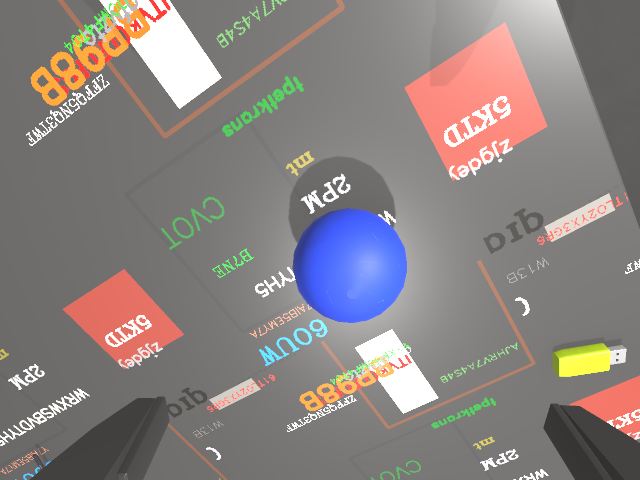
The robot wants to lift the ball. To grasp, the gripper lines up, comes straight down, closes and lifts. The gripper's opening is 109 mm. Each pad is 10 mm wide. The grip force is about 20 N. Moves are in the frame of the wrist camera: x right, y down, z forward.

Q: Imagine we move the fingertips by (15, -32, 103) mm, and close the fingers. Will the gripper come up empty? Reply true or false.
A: false

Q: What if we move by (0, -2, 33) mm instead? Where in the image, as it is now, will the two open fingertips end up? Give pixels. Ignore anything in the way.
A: (201, 364) and (493, 369)

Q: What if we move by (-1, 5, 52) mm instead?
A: (213, 366) and (473, 371)

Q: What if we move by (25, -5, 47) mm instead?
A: (272, 347) and (540, 351)

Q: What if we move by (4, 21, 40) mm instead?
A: (217, 419) and (497, 424)
